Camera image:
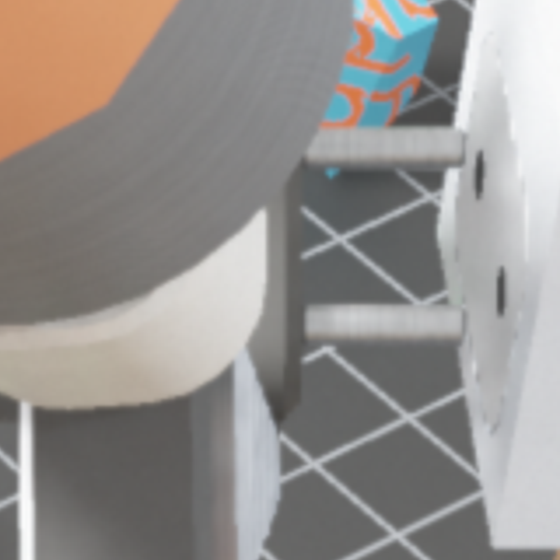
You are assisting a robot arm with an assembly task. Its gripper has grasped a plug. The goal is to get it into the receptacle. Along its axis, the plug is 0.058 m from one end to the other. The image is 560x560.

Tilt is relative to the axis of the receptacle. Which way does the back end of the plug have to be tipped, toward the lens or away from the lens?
Toward the lens
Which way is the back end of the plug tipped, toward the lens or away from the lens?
Away from the lens
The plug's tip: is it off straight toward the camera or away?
Toward, by 7°.
